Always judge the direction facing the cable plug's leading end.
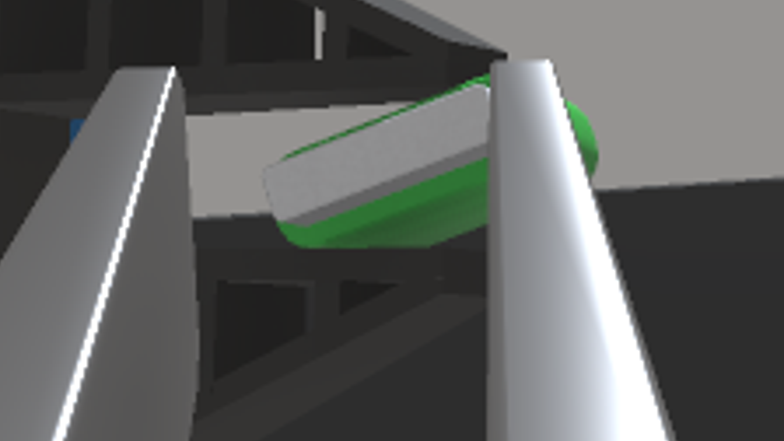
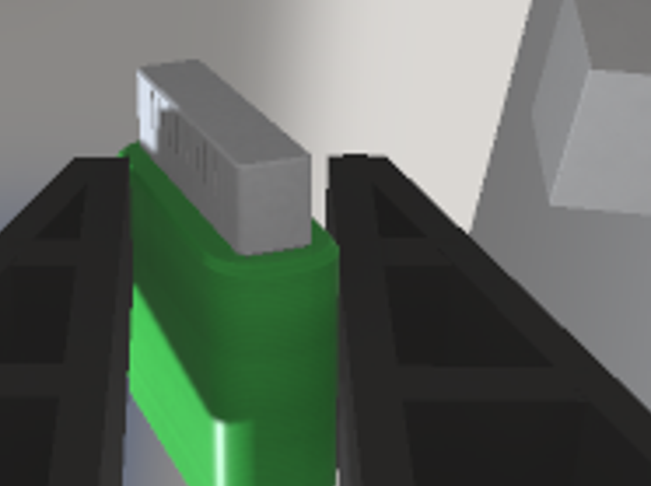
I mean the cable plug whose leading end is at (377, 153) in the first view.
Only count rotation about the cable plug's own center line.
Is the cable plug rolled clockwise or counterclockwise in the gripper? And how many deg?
20.0 degrees counterclockwise
